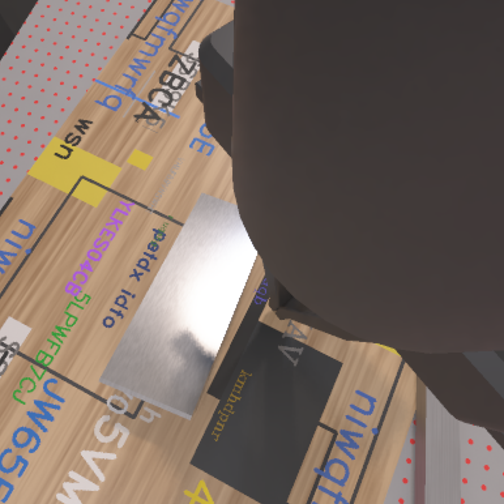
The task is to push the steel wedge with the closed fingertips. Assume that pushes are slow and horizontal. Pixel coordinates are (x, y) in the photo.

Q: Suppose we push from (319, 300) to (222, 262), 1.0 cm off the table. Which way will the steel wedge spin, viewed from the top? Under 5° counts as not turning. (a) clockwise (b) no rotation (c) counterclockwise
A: c
